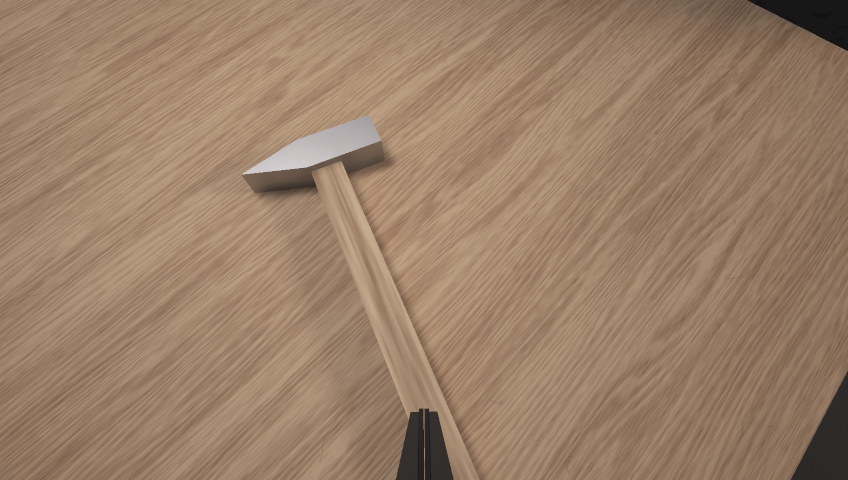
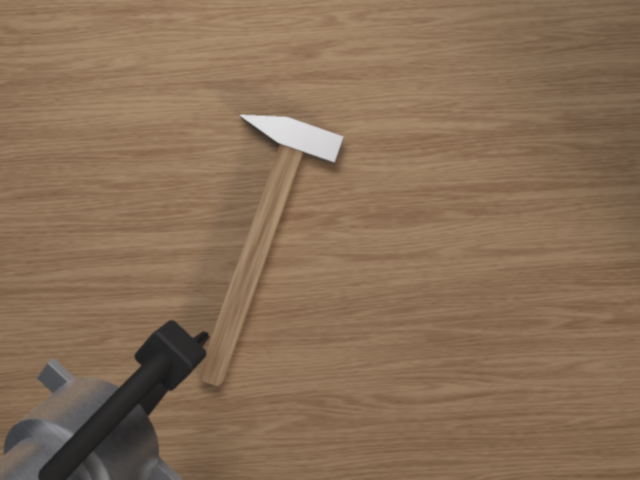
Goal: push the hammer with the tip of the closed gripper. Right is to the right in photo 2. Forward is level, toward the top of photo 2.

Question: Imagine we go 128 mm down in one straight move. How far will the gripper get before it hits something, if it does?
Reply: About 112 mm
